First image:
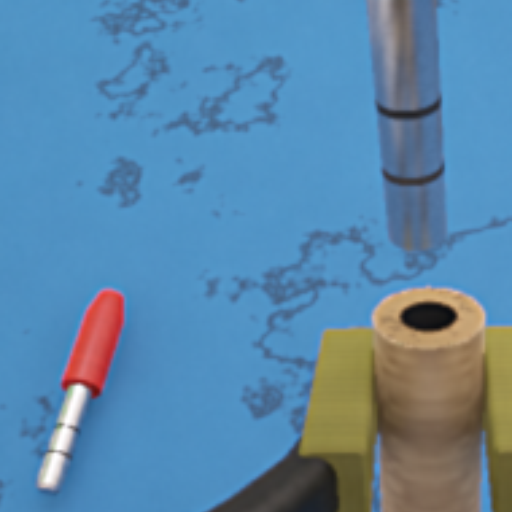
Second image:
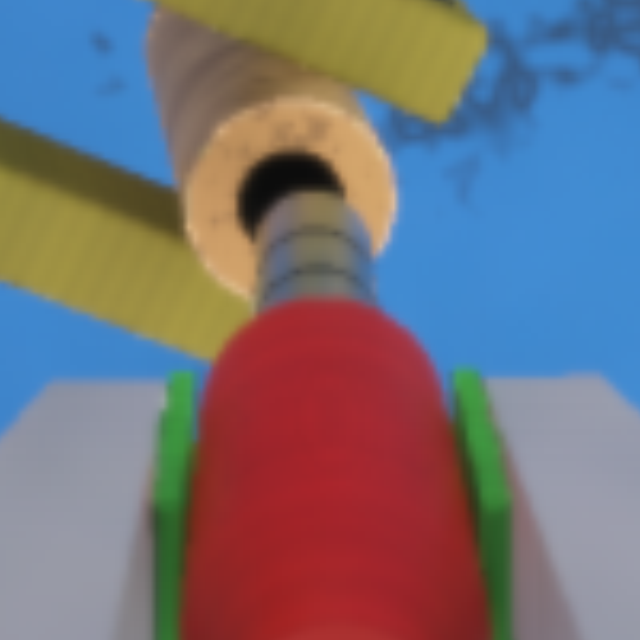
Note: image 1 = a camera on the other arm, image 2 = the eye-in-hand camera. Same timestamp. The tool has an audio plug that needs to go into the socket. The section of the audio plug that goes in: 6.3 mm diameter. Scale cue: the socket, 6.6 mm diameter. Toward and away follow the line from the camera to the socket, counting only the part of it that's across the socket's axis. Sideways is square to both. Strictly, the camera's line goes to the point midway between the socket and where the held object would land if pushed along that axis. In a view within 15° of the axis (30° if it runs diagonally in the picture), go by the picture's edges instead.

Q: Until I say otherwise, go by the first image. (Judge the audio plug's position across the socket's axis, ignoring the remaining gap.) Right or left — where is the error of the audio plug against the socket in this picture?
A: Left
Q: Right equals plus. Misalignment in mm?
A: -1 mm
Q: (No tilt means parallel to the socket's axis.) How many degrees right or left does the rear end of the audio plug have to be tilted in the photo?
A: 2° right.
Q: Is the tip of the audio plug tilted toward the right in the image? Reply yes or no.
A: yes
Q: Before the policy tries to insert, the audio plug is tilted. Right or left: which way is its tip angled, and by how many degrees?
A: Right, 2 degrees
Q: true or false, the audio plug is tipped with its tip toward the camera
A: false
